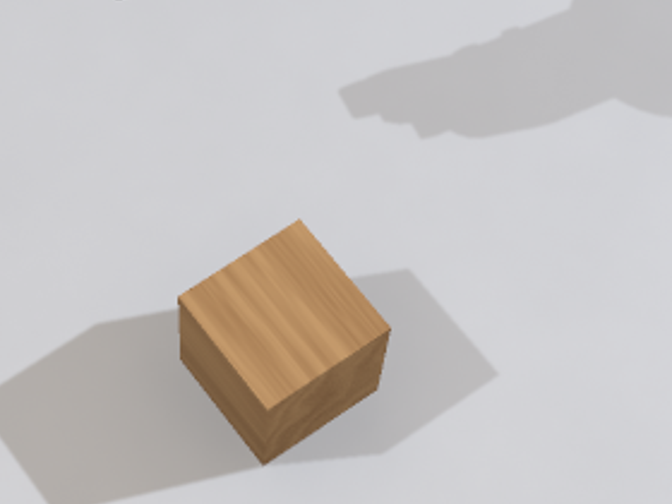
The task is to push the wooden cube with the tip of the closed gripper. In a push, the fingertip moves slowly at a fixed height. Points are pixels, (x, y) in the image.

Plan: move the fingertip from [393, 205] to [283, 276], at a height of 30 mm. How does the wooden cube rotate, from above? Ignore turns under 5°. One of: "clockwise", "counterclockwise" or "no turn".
counterclockwise
